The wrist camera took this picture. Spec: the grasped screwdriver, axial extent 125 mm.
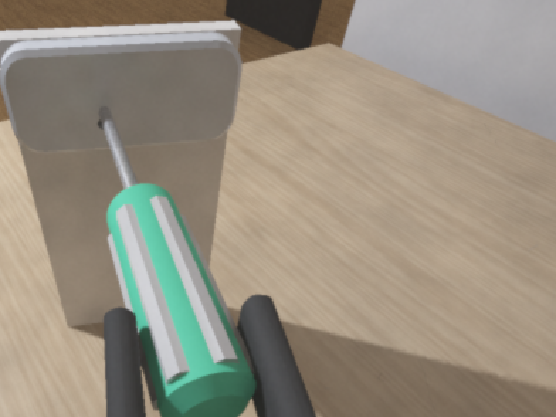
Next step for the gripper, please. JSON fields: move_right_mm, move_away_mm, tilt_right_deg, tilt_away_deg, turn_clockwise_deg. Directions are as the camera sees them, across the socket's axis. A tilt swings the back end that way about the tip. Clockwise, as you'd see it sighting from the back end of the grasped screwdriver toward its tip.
{"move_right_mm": -0.8, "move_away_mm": 4.4, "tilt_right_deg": -5, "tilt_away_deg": 0, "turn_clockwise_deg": 1}
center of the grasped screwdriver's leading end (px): [104, 111]
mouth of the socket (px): [104, 123]
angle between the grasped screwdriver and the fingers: 8°
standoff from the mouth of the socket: 0.03 cm
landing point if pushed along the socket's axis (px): [104, 111]
